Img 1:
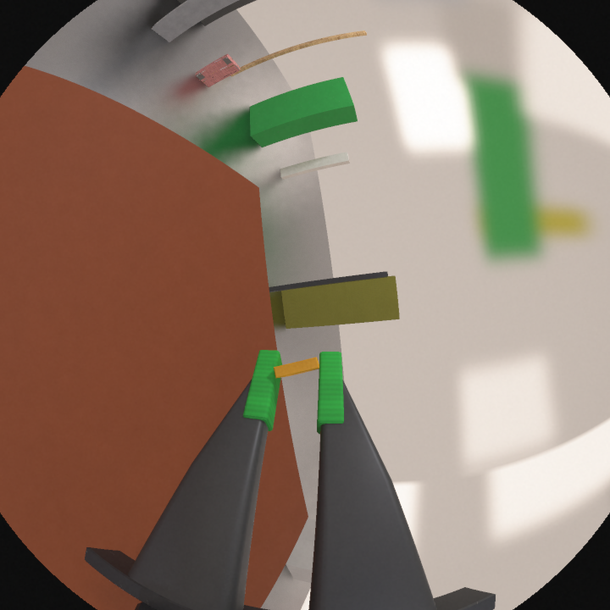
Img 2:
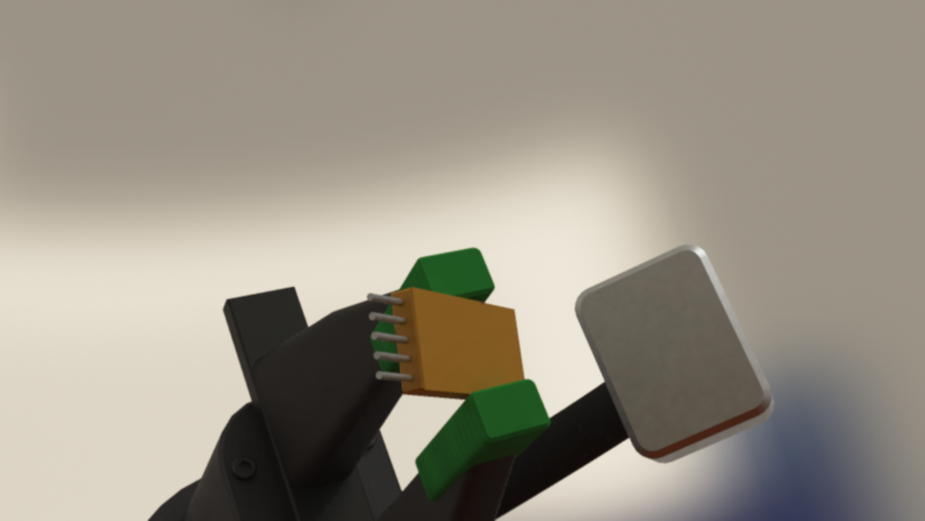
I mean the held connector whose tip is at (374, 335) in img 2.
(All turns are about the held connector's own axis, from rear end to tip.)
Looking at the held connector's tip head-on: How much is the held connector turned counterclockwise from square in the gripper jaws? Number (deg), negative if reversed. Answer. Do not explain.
-15
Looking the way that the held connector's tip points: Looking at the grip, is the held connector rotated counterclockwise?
Yes
